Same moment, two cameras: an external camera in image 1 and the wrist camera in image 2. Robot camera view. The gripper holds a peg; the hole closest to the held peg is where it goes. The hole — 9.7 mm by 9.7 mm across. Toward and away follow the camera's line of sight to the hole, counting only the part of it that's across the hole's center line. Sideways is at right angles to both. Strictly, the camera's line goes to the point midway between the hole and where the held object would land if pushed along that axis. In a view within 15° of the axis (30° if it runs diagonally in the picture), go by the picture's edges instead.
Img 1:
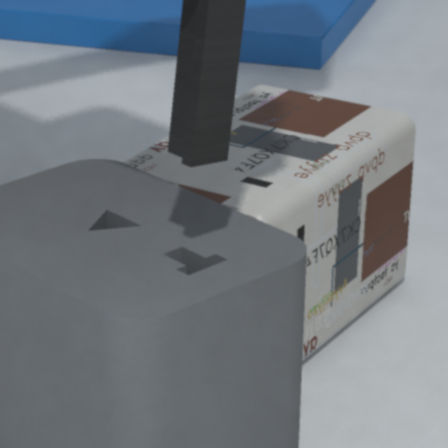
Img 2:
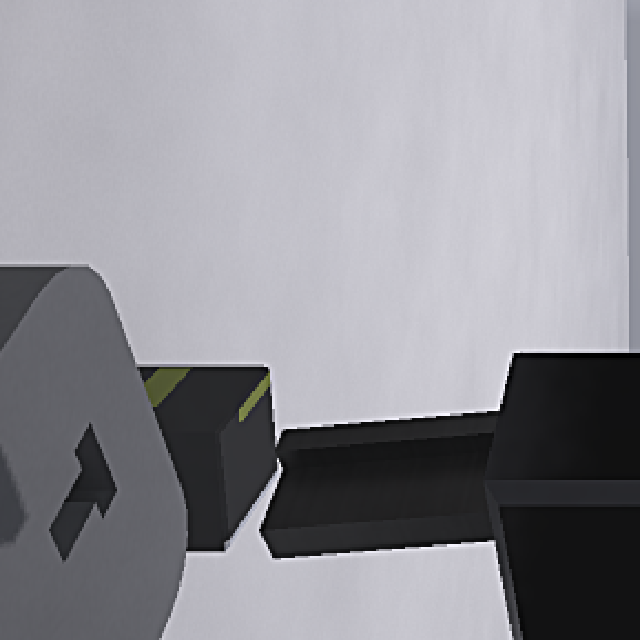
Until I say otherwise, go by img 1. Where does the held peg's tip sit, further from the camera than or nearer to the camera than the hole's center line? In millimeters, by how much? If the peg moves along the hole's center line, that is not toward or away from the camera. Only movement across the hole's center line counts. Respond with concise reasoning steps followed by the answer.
Img 1: tip at (192, 157), hole at (190, 258)
Img 2: tip at (282, 501), hole at (81, 500)
Let g be the gap along the axis, d the offset away from img 1's camera, and s the offset to the right in img 1
s ≈ 0.3 mm
In img 1 it looks 18.1 mm out along the axis: 0.9 g + 0.43 d = 18.1
In img 2 it looks 16.4 mm out along the axis: 0.9 g - 0.44 d - 0.08 s = 16.4
Solving: g = 19.2 mm, d = 1.9 mm
Final answer: Further, 1.9 mm
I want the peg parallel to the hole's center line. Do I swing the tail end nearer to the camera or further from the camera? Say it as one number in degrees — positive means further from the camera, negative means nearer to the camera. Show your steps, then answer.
Tip at (192, 157)
20 mm back along its center line: (204, 47)
If it were straight, that would be at (193, 49)
The difference has a component of 3.2 px further from the camera
At about 1.83 px/mm, that's 3.2 / 1.83 = 1.7 mm
Its tail end leans asin(1.7 / 20) = 5° that way, so its tip points nearer to the camera
Final answer: -5
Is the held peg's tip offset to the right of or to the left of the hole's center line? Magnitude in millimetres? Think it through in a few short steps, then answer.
Tip at (192, 157), hole at (190, 258)
Gap along the axis ≈ 19.2 mm
Pushed straight in, it lands at (191, 254)
Its miss has a component of 1.4 px to the right
Scale that way ≈ 5.52 px/mm
Offset = 1.4 / 5.52 = 0.3 mm
Final answer: Right, 0.3 mm
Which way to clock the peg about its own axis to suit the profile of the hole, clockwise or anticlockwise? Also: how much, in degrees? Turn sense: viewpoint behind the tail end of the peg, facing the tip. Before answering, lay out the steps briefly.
Across its tip, its midline runs from (173, 160) to (210, 153)
Matched to the hole, that would run from (173, 160) to (210, 153)
So it's rolled about 0°
Final answer: 0°
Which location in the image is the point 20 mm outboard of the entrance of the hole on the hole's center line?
(190, 156)
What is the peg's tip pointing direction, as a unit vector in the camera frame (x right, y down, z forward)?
[-0.06, 0.93, 0.37]
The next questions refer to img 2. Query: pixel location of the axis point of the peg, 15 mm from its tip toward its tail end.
(443, 488)
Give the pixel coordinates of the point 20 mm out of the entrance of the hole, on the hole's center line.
(298, 501)
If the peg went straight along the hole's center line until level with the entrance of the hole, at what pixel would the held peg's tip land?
(71, 501)
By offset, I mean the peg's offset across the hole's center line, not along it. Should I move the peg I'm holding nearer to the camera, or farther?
I should move it farther.
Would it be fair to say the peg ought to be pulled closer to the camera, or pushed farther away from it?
pushed
